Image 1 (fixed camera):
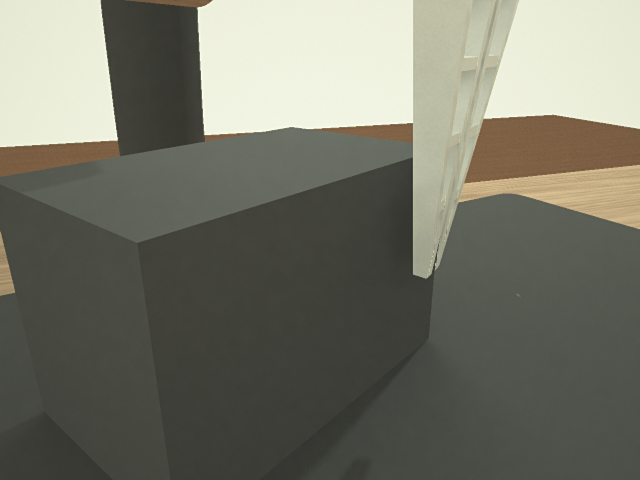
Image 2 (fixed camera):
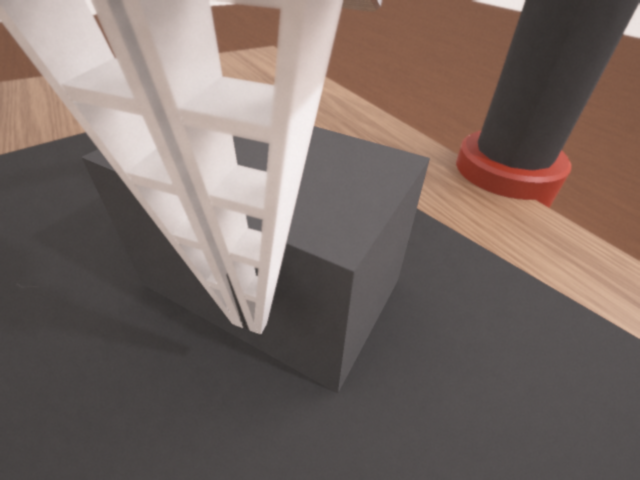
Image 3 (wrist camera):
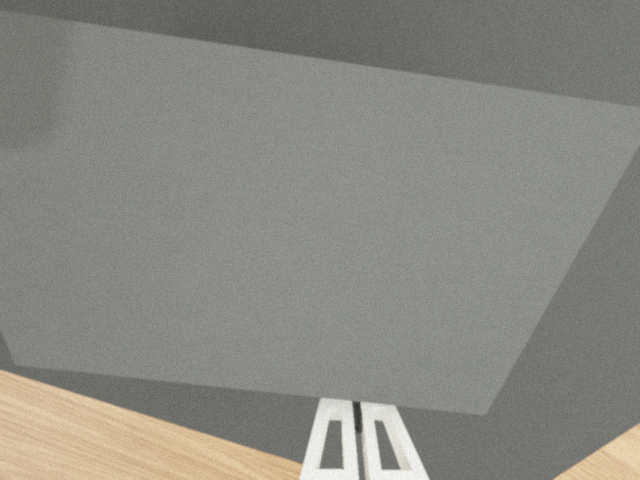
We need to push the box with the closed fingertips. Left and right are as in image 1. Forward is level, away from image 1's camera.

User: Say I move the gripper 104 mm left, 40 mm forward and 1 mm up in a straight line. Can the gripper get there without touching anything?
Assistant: No
